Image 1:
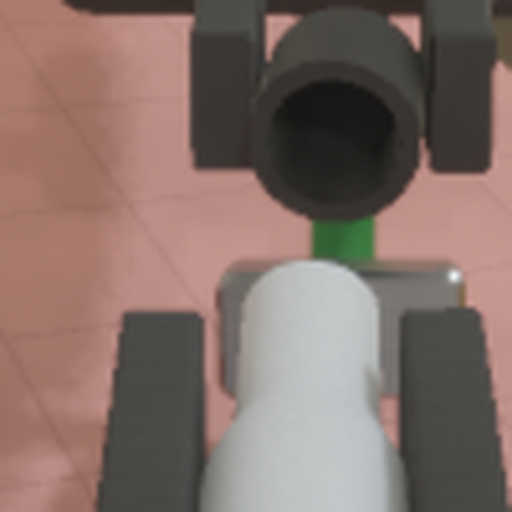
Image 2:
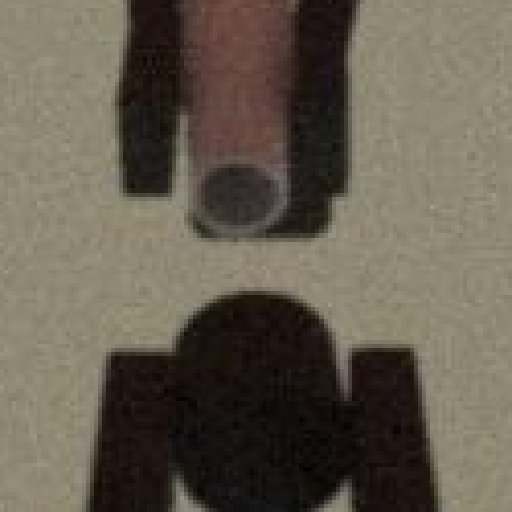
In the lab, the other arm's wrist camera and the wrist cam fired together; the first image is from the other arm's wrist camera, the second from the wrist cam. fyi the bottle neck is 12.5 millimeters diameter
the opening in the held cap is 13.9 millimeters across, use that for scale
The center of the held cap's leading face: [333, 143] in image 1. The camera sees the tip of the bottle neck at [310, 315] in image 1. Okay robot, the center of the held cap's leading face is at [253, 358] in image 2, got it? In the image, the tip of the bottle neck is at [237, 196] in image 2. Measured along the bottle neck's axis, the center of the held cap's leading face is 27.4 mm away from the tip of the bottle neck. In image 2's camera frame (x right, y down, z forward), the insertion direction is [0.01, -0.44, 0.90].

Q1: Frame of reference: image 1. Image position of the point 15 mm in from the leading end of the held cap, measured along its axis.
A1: [343, 96]
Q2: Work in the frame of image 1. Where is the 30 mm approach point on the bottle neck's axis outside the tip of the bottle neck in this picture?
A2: [315, 155]
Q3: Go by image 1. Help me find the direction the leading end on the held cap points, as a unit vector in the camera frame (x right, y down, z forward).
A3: [-0.08, 0.17, -0.98]
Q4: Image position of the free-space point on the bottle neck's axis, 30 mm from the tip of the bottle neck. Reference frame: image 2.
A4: [236, 354]
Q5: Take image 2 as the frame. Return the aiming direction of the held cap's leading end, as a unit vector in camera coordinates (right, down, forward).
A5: [-0.05, -0.29, 0.95]
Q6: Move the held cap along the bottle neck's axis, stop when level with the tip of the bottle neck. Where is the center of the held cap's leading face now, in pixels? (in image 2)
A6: [252, 214]
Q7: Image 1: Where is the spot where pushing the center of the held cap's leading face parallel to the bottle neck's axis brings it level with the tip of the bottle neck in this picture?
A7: [331, 289]
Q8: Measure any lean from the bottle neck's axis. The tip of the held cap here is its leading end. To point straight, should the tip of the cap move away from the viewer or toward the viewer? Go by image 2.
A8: toward
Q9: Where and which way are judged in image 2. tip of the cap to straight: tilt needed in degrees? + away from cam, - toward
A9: -9°
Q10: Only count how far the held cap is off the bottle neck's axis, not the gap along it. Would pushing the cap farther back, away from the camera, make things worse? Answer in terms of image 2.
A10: Yes
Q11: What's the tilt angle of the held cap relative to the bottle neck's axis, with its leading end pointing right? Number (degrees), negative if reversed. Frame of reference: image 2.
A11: -3
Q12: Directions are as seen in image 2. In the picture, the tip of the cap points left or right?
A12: left
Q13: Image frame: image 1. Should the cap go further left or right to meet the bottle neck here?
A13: left
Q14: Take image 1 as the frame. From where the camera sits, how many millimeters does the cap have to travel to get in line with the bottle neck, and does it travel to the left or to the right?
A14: 1.8 mm, to the left
